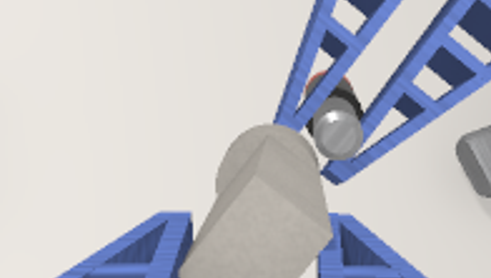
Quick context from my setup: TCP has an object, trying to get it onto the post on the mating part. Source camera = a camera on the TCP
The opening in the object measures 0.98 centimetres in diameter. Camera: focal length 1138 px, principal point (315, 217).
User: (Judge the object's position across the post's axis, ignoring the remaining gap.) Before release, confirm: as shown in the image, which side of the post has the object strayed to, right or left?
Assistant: Left
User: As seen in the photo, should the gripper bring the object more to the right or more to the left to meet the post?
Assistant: It should bring it more to the right.
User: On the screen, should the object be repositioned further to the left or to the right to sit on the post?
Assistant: It should be repositioned further to the right.
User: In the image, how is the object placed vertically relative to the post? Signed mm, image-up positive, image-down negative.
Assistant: -6 mm
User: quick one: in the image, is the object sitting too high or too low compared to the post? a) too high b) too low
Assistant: b
